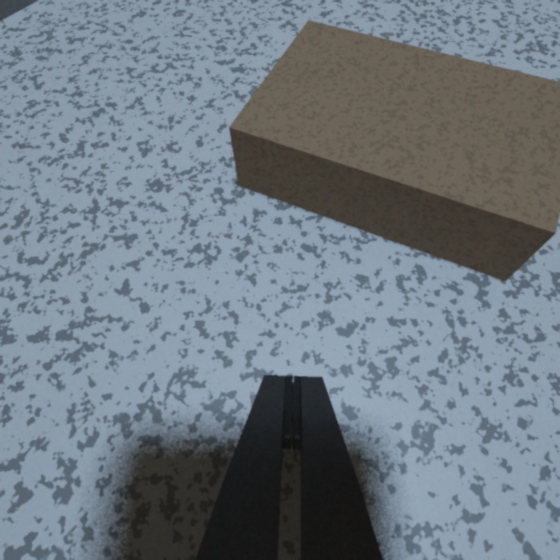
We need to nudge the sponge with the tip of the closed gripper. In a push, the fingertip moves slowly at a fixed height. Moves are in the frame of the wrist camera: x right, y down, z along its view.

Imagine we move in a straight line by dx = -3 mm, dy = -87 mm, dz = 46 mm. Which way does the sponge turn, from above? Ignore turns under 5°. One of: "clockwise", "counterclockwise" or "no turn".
clockwise

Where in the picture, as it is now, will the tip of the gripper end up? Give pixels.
(281, 131)

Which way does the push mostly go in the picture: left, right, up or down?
up

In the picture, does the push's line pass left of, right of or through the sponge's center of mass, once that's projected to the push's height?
Left of it

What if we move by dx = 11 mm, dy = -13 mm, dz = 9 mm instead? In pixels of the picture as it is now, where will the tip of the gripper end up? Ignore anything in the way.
(329, 330)

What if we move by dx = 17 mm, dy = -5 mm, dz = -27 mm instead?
(376, 391)
